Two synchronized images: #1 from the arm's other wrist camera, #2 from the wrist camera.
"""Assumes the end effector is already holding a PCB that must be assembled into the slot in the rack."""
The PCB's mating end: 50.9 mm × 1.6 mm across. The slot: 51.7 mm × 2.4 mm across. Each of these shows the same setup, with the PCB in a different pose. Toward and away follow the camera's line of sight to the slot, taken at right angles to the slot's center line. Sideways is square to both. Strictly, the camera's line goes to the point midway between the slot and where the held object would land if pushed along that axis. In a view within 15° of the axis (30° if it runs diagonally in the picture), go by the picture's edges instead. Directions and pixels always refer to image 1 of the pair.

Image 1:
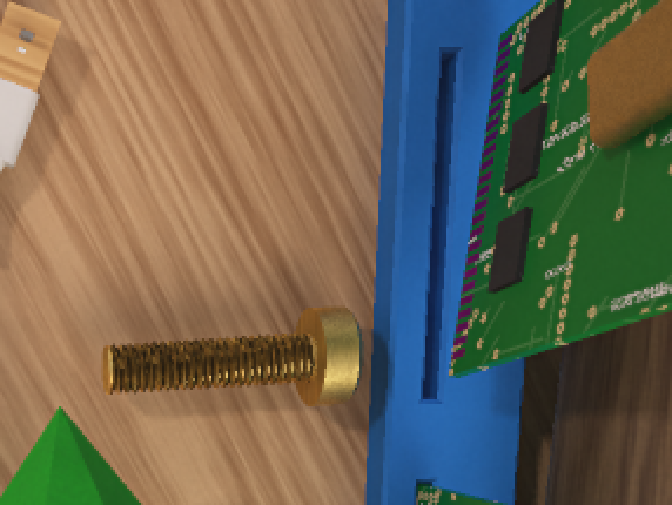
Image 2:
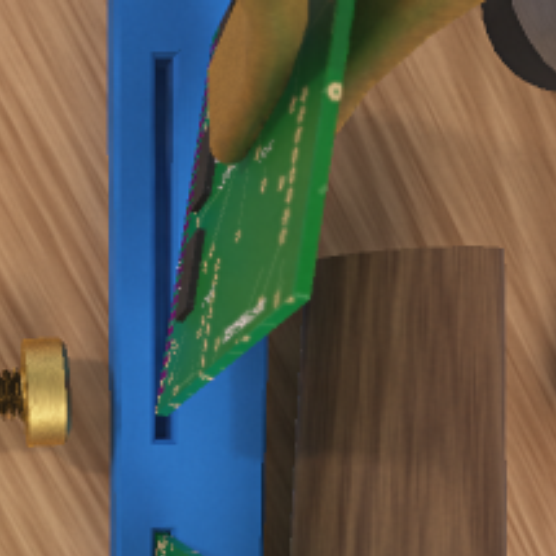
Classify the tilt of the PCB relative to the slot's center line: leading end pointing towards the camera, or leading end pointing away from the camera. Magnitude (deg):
towards, 3.4°
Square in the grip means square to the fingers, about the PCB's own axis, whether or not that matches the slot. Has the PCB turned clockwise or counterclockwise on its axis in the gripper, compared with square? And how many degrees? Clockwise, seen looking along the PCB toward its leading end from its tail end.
clockwise, 10.2°

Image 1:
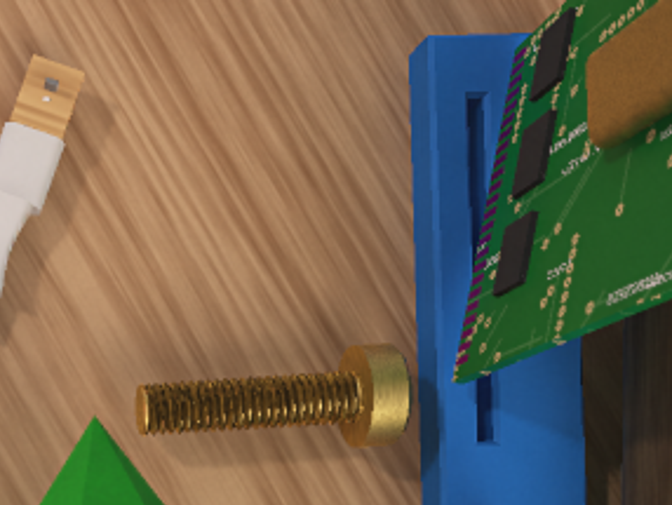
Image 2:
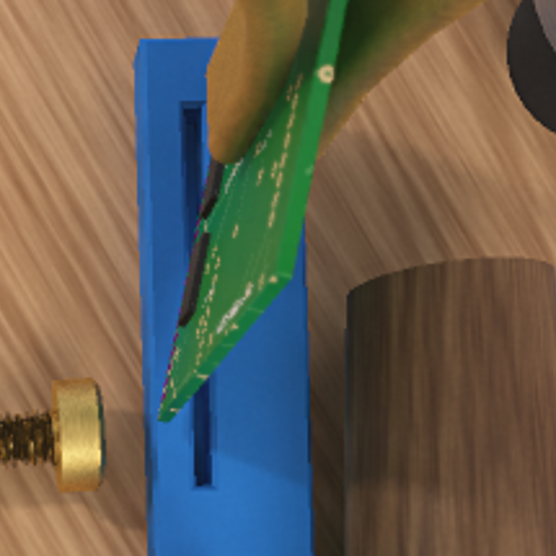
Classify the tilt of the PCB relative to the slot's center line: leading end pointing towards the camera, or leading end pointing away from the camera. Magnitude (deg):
towards, 1.4°
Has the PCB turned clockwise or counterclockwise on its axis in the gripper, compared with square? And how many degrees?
clockwise, 13.3°

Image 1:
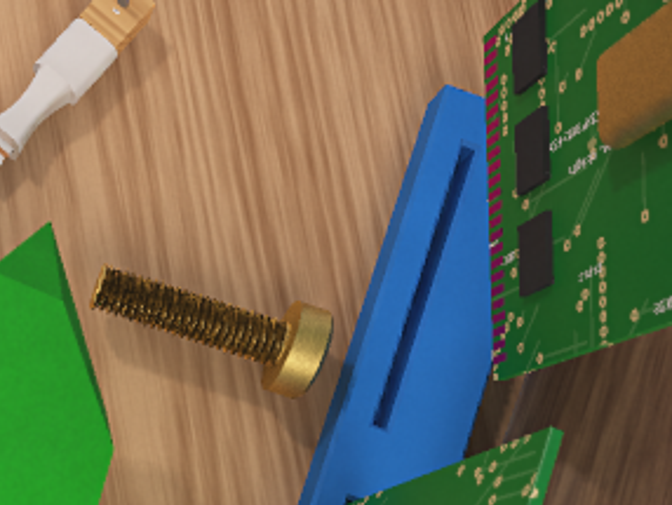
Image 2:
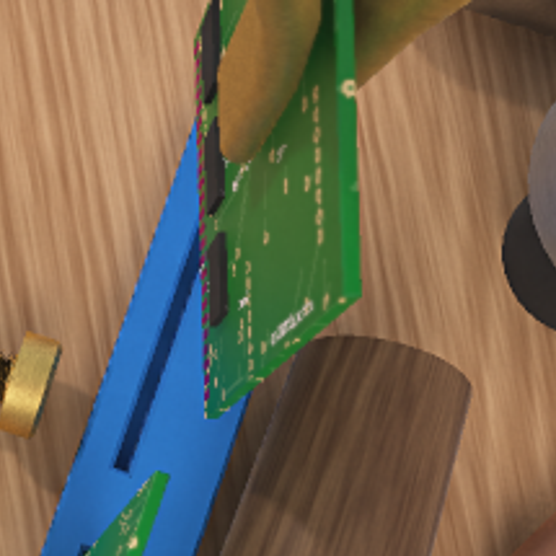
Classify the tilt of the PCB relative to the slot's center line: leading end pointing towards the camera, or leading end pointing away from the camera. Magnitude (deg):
away, 5.1°
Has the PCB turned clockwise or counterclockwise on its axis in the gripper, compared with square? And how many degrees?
0.0°

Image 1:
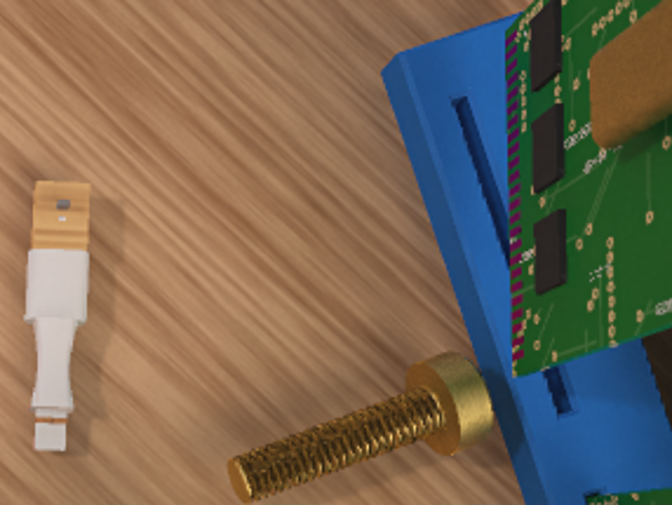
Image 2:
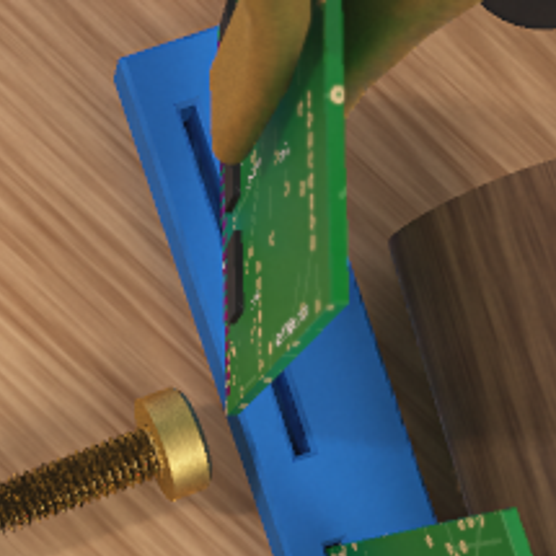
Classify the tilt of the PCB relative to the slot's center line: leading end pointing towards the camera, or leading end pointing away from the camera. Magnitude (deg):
away, 3.7°
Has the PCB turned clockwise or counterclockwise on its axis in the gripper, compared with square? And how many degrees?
0.0°
